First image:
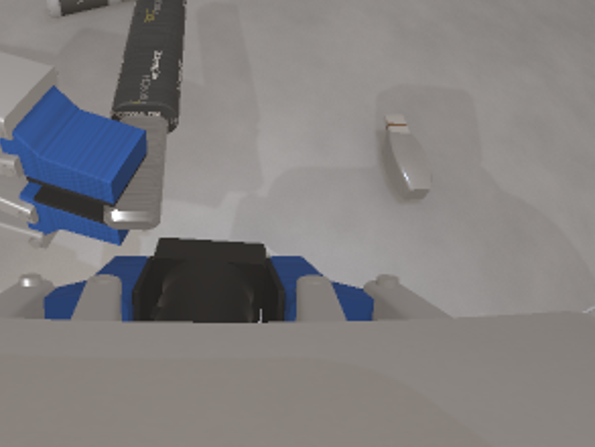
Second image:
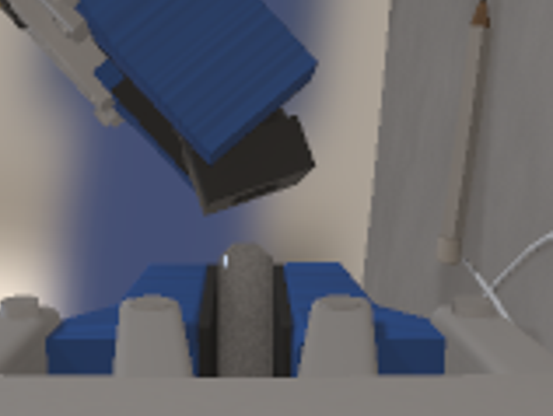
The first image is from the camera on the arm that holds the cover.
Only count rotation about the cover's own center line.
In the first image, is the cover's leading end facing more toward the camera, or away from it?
away
